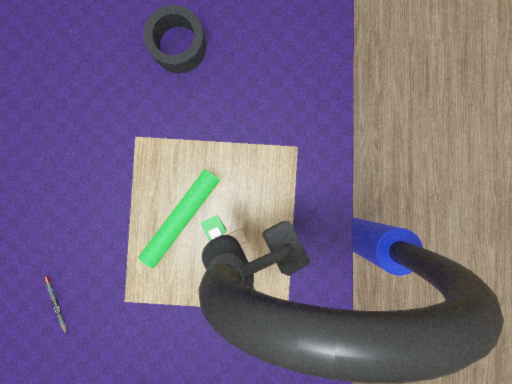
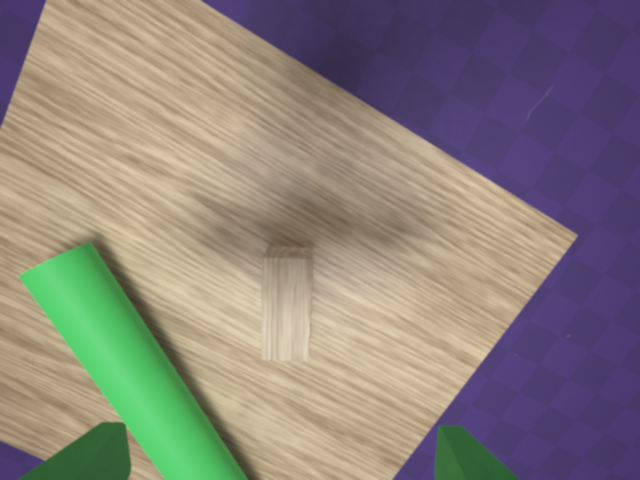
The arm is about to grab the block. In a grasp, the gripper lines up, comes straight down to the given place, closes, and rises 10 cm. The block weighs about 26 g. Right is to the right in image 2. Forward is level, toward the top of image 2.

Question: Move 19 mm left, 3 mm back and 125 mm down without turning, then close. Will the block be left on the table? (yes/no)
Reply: no

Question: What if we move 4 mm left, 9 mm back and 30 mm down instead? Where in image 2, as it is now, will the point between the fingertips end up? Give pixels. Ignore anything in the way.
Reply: (280, 401)

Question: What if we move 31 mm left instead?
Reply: (160, 446)

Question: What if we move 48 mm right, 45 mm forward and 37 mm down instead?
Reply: (439, 243)

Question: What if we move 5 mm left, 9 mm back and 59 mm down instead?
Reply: (285, 354)
